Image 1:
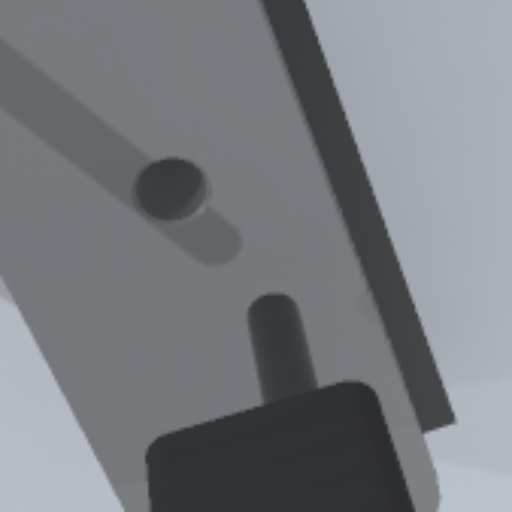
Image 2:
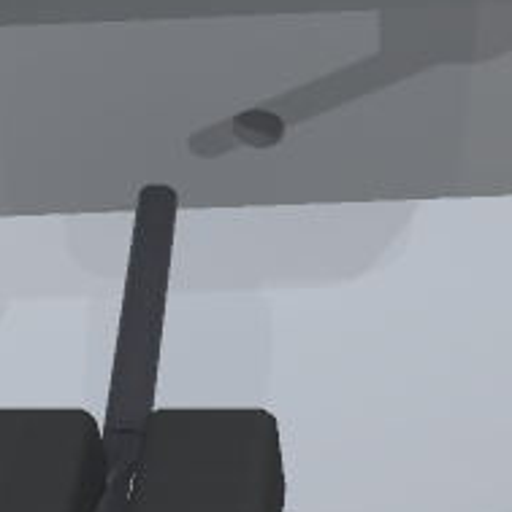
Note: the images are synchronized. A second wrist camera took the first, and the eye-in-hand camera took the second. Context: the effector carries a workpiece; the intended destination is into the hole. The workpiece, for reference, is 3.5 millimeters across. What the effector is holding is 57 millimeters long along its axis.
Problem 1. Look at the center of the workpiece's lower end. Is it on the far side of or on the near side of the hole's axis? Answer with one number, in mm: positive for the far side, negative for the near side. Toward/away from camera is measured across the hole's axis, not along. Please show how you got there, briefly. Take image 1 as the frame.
Image 1: leading end at (272, 313), hole at (171, 192)
Image 2: leading end at (158, 195), hole at (258, 131)
Let g be the gap along the axis, d the offset away from image 1's camera, and s the offset to the right in image 1
s ≈ 5.0 mm
In image 1 it looks 8.8 mm out along the axis: 0.46 g + 0.89 d - 0.05 s = 8.8
In image 2 it looks 6.7 mm out along the axis: 0.68 g + 0.03 d + 0.73 s = 6.7
Solving: g = 4.1 mm, d = 8.0 mm
Answer: 8.0

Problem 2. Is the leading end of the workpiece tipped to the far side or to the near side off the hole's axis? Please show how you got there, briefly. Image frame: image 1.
If it were straight, the workpiece would be seen about 33° from end-on
It's seen about 30° from end-on
Its tail end leans 33 - 30 = 3° to the near side, so its leading end points to the far side
Answer: Far side

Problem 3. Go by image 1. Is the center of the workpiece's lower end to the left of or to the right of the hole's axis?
Right

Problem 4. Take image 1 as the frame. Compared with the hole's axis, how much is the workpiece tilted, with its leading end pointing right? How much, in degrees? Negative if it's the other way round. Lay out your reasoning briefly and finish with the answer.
Leading end at (272, 313)
10 mm back along its center line: (290, 394)
If it were straight, that would be at (293, 401)
The difference has a component of 1.2 px left
At about 17.04 px/mm, that's 1.2 / 17.04 = 0.1 mm
Its tail end leans asin(0.1 / 10) = 1° that way, so its leading end points right
Answer: 1
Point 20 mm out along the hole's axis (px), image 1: (195, 359)
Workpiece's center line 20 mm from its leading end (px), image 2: (133, 379)
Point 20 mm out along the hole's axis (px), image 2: (235, 304)
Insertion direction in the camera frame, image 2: [-0.01, -0.65, 0.76]
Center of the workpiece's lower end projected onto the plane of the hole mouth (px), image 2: (165, 162)
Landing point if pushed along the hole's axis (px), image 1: (265, 281)
